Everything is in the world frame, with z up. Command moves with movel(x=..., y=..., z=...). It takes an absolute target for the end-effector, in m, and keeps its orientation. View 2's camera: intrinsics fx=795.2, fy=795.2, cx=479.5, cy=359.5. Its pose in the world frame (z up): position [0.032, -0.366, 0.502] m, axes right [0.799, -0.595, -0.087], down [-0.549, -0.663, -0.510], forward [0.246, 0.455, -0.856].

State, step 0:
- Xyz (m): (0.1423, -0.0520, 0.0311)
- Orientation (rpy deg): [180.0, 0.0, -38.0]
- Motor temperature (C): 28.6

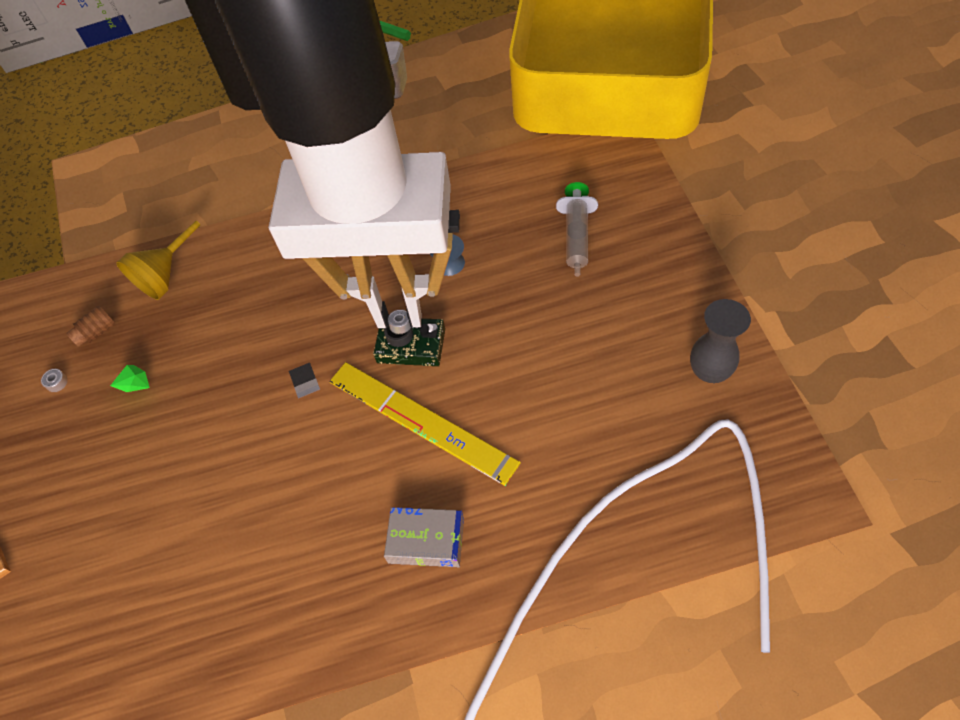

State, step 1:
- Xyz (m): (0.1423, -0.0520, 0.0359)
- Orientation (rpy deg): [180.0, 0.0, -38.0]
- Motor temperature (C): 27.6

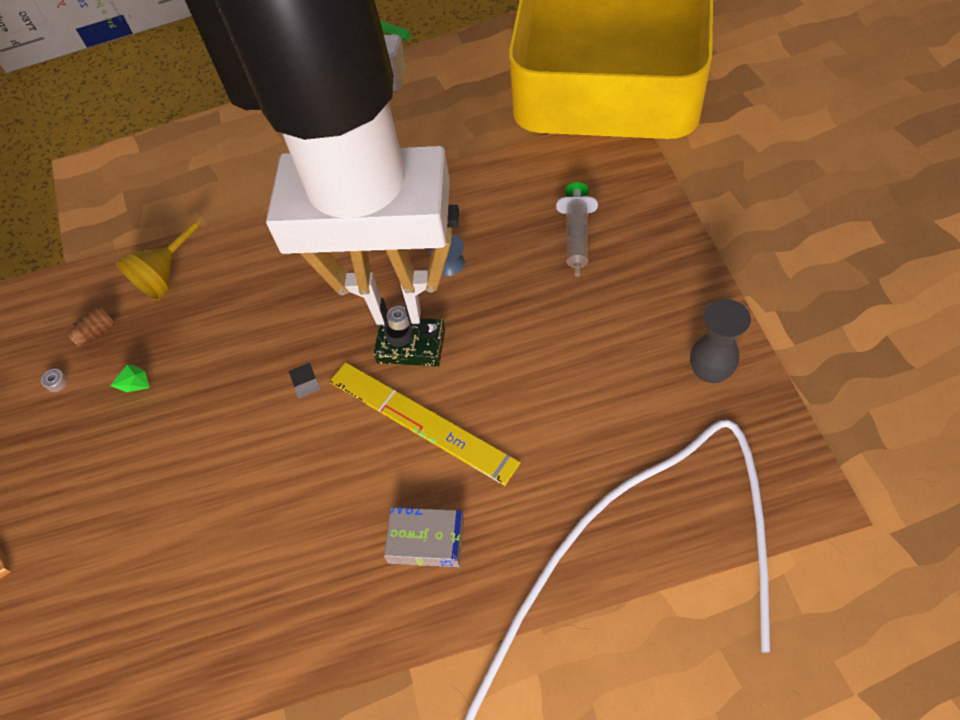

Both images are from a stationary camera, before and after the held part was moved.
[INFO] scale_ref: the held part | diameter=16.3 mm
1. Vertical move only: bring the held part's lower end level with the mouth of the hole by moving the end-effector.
movel(x=0.1423, y=-0.0520, z=0.0274)
